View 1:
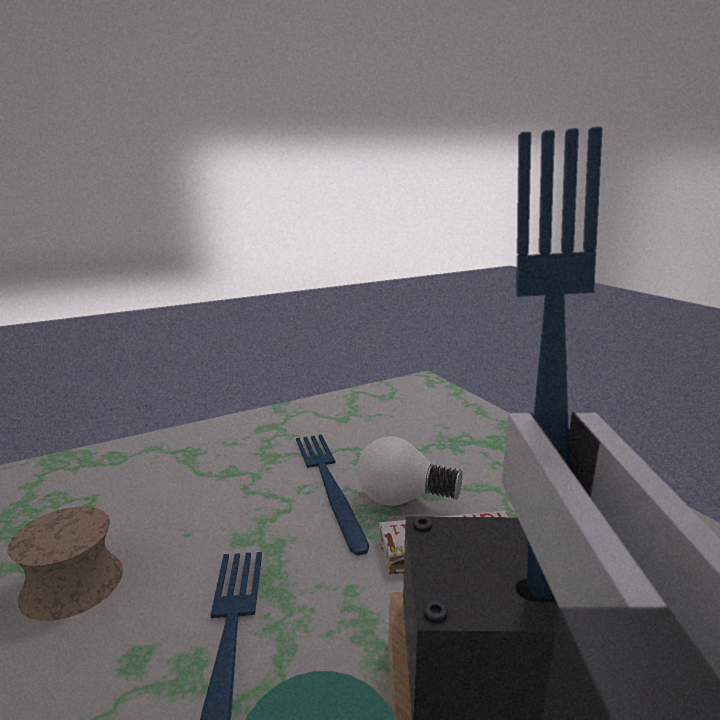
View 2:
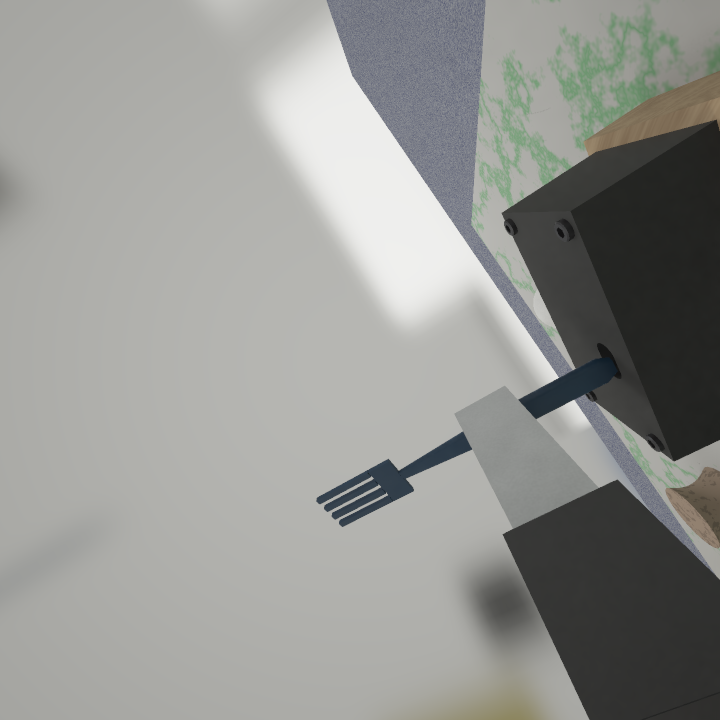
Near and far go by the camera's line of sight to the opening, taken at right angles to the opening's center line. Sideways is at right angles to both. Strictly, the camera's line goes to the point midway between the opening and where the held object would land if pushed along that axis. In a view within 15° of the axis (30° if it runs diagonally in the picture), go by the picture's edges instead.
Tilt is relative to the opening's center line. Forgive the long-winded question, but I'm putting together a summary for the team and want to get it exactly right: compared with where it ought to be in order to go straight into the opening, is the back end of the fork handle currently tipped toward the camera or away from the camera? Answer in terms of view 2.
Away

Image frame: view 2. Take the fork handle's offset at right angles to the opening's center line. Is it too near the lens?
Yes

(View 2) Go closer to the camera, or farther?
Farther.

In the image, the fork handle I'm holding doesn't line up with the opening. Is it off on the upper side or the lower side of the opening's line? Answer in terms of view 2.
lower
